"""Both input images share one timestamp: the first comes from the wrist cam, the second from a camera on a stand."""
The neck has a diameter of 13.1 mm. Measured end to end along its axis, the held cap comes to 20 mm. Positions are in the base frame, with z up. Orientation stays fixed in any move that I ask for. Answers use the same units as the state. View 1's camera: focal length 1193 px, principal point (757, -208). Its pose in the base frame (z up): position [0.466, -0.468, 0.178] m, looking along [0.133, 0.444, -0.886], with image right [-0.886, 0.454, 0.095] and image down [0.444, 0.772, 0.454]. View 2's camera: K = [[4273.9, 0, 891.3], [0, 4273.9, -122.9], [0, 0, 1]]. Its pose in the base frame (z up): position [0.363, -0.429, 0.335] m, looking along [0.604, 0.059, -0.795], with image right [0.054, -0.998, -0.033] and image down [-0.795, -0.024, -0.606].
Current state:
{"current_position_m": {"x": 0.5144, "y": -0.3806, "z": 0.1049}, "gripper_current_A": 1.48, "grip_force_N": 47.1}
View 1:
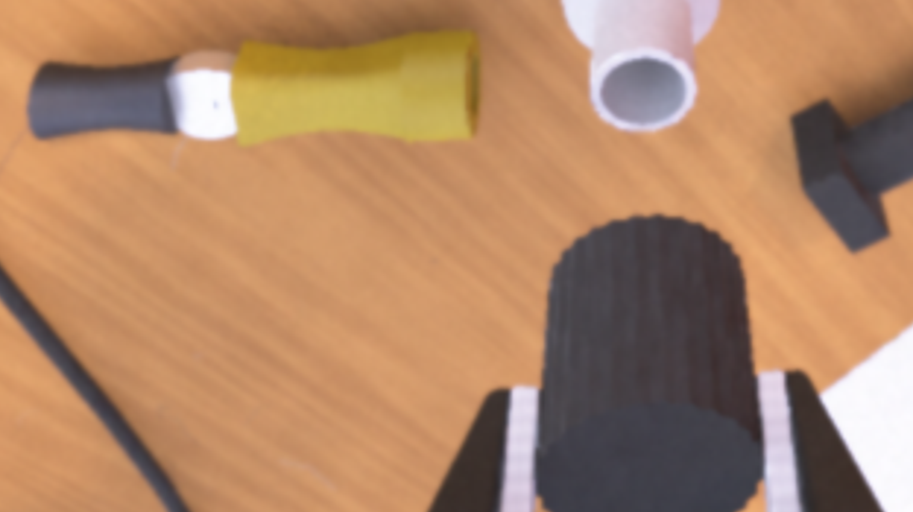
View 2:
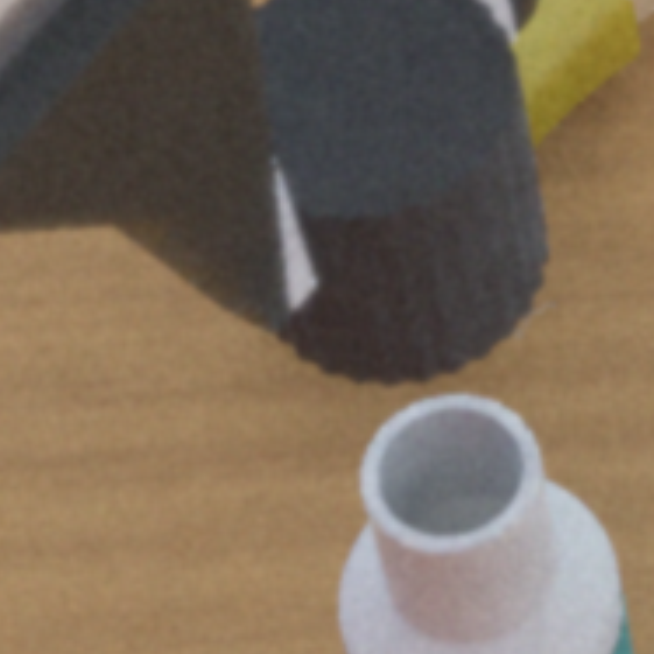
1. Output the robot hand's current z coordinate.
0.1049 m
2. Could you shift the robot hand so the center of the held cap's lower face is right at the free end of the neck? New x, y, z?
{"x": 0.5145, "y": -0.3805, "z": 0.0757}
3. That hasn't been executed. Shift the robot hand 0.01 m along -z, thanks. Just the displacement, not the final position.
{"x": 0.0000, "y": 0.0000, "z": -0.0100}
